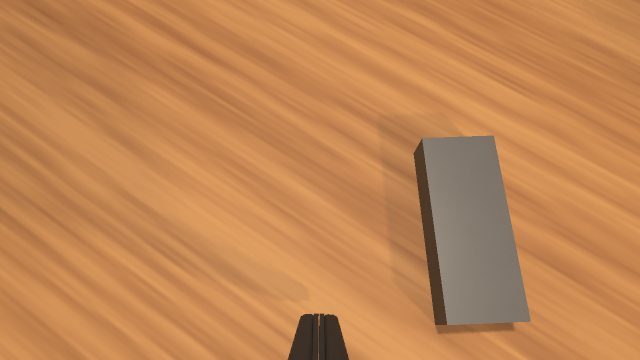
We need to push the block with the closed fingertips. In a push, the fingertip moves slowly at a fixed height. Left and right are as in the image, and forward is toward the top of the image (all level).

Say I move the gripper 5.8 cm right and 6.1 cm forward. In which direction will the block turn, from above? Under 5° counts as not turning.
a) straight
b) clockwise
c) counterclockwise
b

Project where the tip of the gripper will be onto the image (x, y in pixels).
(475, 146)

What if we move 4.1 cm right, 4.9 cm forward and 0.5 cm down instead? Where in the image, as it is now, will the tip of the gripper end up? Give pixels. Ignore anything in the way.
(428, 180)

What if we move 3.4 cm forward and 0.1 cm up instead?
(319, 217)
